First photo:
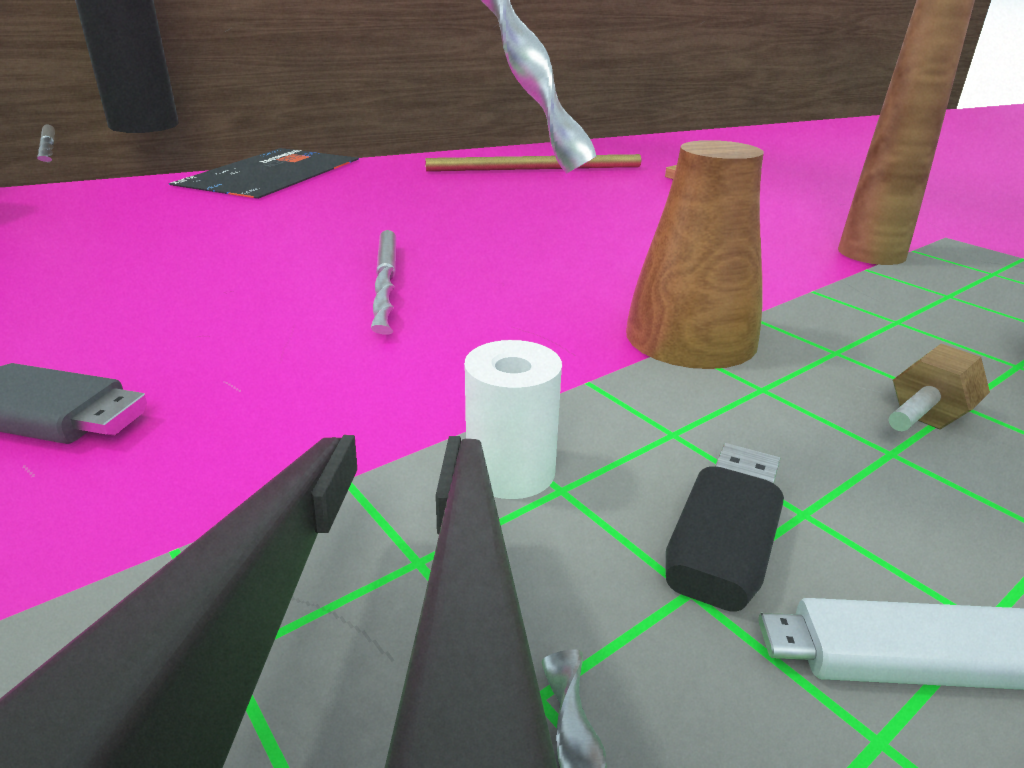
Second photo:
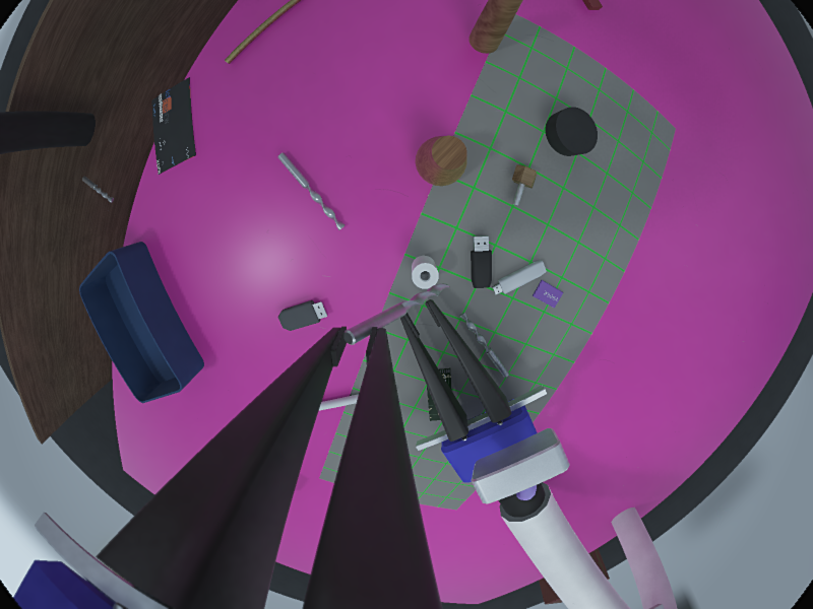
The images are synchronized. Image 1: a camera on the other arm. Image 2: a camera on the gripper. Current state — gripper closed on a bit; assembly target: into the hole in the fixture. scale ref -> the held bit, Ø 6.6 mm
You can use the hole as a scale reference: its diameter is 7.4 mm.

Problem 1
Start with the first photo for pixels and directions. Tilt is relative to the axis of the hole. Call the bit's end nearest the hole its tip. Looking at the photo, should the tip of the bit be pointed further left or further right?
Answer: It should be pointed further left.

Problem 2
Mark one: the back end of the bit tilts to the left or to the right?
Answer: left

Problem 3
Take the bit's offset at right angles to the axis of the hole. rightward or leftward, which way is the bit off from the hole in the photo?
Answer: rightward

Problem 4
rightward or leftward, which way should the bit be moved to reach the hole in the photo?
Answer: leftward

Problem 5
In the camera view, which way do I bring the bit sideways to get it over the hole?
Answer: To the left

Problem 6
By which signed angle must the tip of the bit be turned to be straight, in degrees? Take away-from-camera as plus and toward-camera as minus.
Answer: +17°

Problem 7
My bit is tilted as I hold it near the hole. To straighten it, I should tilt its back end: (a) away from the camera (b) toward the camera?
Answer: b

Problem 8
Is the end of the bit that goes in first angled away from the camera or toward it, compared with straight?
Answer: toward
